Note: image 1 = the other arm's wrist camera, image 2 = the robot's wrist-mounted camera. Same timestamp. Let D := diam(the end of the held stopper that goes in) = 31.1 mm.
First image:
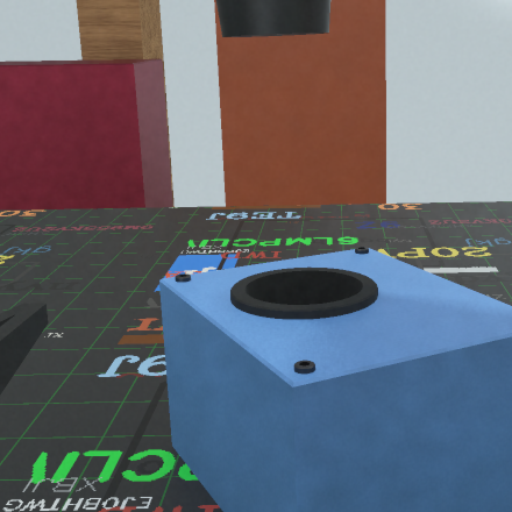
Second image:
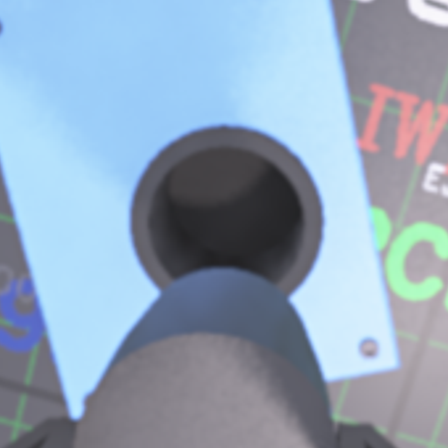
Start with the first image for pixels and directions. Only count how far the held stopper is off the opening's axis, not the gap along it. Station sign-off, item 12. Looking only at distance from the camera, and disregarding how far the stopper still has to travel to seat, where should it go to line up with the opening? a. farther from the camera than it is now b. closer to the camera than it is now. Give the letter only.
b

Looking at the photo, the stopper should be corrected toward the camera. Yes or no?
Yes

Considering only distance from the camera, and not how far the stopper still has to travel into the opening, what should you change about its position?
Move it closer to the camera

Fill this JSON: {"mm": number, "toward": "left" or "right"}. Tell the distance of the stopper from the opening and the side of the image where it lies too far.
{"mm": 5, "toward": "left"}

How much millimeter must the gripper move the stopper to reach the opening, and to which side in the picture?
5 mm to the right

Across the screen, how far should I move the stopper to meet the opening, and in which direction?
5 mm to the right
